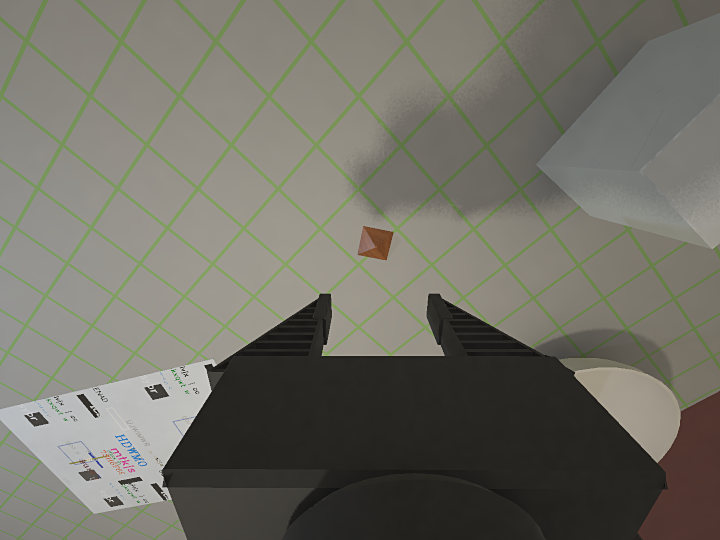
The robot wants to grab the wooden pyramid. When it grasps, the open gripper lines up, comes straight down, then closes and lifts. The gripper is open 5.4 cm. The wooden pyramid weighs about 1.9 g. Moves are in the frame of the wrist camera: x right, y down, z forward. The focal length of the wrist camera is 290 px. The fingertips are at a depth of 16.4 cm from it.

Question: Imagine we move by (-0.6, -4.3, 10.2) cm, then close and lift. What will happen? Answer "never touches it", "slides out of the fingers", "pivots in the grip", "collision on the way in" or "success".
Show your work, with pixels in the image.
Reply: Open fingertips: (336, 245) and (394, 245)
Their height above the table: 0.6 cm
Way in: clear.
The fingers overlap it by 0.4 cm from their tips.
They meet a corner or a slope.
That's too steep for friction to hold.
Answer: slides out of the fingers
